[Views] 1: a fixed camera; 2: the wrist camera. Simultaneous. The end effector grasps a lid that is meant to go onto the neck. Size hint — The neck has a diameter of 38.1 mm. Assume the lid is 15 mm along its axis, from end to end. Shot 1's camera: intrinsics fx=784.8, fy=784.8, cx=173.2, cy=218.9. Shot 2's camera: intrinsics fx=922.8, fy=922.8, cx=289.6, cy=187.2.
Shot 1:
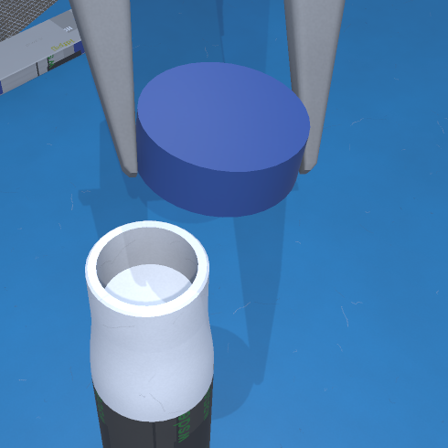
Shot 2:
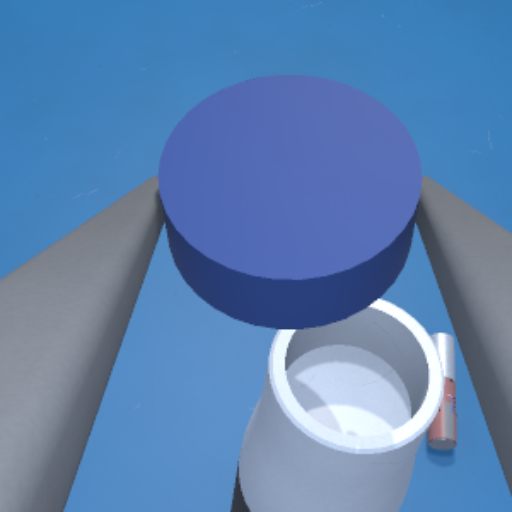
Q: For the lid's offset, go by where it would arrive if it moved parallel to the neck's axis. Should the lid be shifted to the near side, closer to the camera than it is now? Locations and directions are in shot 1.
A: No

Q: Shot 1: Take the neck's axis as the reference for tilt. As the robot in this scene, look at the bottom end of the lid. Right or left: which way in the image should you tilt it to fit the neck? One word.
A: right

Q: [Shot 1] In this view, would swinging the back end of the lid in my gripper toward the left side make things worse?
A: No

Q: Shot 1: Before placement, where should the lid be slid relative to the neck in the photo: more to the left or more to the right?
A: It should be slid more to the left.
